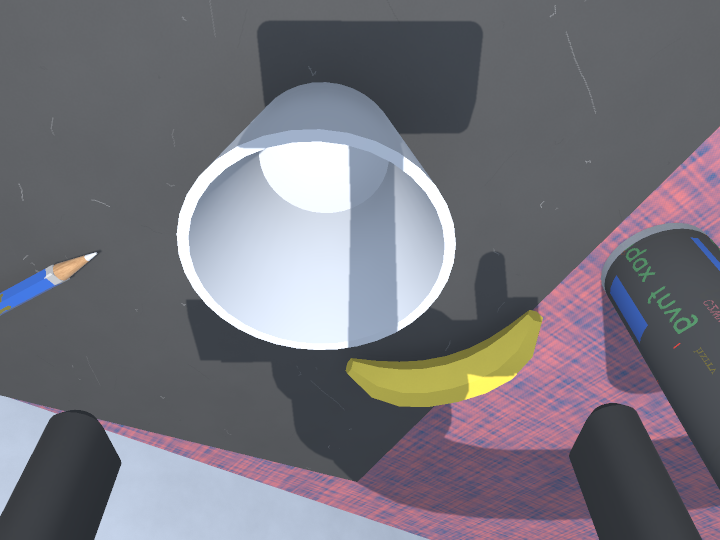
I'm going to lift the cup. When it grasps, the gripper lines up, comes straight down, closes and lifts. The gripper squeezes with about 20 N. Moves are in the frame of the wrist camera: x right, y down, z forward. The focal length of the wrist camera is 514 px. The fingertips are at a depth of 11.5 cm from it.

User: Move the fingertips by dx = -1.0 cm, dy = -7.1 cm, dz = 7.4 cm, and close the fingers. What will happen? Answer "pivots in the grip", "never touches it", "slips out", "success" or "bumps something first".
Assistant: success

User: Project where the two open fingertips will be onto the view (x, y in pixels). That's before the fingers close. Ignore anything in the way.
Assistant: [184, 176] and [464, 176]

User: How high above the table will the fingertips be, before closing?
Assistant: 3.1 cm

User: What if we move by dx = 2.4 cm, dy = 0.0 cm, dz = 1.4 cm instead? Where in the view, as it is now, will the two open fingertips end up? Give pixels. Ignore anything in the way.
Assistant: [237, 418] and [646, 412]
